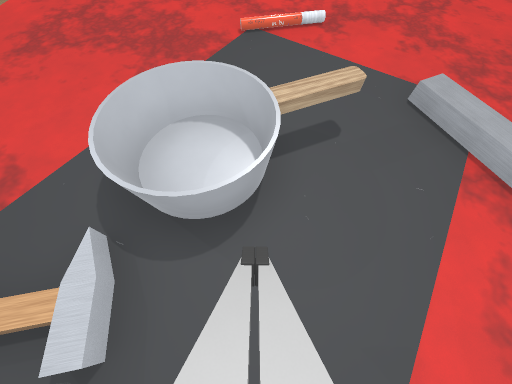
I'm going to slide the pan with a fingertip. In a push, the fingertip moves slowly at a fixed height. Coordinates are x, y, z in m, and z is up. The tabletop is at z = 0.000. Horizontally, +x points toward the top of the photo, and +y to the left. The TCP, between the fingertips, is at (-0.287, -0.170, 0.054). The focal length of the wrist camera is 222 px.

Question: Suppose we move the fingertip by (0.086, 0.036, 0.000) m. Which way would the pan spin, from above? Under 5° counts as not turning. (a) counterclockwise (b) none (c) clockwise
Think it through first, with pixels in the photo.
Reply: The push goes from (255, 257) to (208, 144).
In the photo, it goes mostly up.
The center of mass is at (203, 144). Projected to the push's height, it's at (195, 118).
The push's line passes through the center of mass.
Pushing up, through the center of mass, slides it with almost no turn.
Answer: b

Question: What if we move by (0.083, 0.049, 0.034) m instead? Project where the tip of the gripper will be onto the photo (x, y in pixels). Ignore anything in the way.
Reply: (177, 111)

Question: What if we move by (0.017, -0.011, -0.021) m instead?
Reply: (270, 240)
